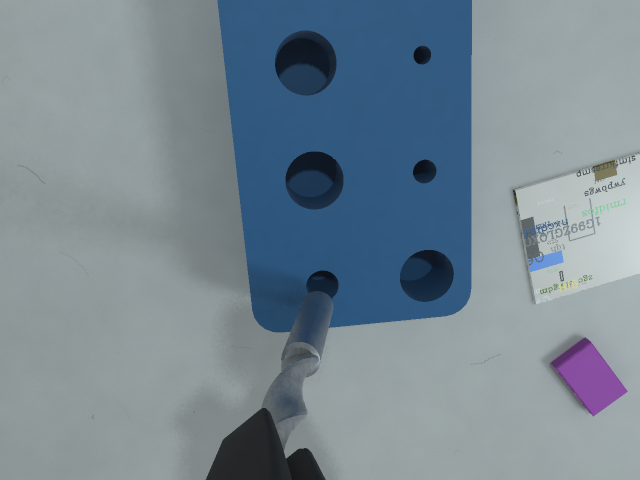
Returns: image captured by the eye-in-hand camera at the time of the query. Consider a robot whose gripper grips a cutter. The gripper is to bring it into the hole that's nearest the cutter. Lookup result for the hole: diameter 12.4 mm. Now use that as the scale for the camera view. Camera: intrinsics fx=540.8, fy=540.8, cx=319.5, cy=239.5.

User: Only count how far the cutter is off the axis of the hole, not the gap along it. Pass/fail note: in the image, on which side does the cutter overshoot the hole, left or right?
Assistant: Left
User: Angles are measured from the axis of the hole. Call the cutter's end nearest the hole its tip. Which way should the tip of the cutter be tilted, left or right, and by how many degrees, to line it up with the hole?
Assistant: Left, 11 degrees
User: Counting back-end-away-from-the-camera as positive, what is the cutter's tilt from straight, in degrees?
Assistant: -3 degrees
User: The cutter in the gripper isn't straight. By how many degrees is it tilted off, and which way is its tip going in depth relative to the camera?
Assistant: 3°, tip away from the camera
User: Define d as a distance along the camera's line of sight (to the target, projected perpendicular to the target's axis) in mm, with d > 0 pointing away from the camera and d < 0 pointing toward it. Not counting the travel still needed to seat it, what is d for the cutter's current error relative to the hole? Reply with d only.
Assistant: 4.2
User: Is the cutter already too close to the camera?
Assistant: No
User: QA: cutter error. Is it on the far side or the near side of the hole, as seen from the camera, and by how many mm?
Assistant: Far side, 4.2 mm
